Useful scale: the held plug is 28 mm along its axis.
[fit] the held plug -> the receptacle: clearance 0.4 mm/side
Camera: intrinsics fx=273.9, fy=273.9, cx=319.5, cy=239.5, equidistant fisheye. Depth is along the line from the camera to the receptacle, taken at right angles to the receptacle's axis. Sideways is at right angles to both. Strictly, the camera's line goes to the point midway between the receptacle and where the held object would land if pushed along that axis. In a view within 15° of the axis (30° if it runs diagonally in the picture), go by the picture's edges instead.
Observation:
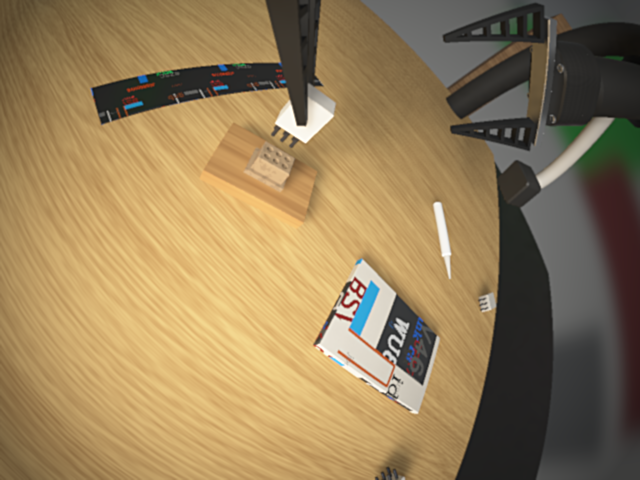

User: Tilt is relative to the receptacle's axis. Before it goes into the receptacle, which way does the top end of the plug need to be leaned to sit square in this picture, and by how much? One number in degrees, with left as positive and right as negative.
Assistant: 3°

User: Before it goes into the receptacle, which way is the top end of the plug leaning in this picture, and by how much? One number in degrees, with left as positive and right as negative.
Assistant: -3°

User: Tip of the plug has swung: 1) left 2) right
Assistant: 1

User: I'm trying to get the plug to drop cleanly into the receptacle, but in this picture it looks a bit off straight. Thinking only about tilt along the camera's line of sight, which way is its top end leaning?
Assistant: Away from the camera

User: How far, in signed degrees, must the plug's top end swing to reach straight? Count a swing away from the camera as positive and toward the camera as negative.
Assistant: -3°

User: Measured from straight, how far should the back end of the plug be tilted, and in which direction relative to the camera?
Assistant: 3°, toward the camera

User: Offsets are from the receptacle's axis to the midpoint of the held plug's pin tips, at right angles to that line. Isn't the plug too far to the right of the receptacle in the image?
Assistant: No

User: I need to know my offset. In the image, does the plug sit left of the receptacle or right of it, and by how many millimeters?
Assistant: Left of it, 4.1 mm

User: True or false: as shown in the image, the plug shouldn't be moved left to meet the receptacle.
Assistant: True

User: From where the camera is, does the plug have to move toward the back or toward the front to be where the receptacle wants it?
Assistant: front

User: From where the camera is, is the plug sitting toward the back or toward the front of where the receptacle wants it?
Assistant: back

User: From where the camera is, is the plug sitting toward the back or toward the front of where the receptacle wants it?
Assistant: back
